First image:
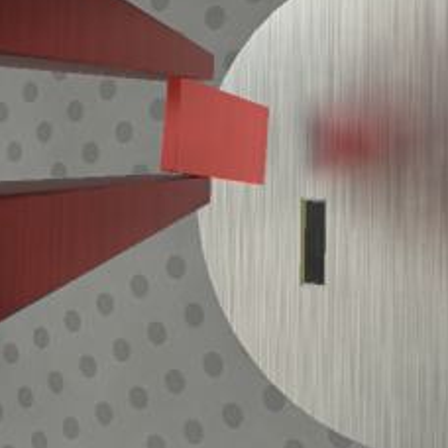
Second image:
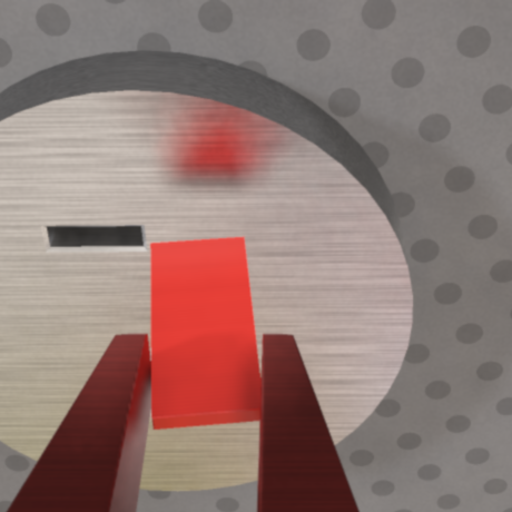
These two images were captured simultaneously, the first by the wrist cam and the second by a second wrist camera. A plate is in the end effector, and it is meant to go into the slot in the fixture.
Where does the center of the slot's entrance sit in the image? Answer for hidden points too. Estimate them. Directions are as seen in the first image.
[312, 242]
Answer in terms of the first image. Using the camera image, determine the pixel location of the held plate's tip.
[260, 146]
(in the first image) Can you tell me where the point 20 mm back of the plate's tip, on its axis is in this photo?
[215, 134]
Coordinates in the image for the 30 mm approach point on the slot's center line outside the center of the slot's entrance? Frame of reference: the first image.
[235, 260]
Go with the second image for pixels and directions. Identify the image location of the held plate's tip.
[198, 245]
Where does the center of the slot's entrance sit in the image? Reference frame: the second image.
[94, 238]
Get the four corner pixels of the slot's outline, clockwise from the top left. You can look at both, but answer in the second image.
[45, 228], [140, 228], [143, 248], [49, 249]
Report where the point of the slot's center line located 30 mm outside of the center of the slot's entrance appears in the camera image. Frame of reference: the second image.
[62, 350]
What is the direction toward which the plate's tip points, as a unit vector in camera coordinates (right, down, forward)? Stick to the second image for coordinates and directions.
[-0.11, -0.68, 0.73]
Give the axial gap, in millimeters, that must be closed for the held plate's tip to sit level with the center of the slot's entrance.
11 mm
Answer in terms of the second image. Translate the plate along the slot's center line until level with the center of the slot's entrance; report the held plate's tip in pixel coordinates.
[202, 208]
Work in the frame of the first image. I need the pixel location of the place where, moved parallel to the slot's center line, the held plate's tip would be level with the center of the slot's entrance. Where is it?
[287, 145]
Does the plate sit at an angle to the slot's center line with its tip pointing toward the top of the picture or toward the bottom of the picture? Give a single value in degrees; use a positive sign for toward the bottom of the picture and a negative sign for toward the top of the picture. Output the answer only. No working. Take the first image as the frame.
+5
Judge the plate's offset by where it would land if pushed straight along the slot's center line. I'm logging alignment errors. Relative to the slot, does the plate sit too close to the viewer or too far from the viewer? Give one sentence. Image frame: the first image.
It sits too far from the viewer.
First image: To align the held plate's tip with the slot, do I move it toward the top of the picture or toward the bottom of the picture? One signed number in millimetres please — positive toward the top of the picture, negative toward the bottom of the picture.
-21
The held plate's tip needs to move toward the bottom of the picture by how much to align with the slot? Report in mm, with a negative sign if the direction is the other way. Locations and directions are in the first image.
+21
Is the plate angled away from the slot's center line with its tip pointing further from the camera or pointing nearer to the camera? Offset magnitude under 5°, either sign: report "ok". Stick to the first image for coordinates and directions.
further
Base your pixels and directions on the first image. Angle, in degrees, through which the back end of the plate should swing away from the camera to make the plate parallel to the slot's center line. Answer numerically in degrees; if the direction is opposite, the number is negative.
+7
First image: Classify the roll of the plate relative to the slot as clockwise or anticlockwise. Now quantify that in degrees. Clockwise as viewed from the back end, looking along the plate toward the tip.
1° clockwise
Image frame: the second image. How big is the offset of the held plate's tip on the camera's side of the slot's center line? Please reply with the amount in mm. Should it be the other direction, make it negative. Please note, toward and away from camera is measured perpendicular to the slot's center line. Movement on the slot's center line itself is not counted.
+11
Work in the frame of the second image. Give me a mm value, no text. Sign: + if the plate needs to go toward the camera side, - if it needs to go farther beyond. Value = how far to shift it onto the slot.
-11
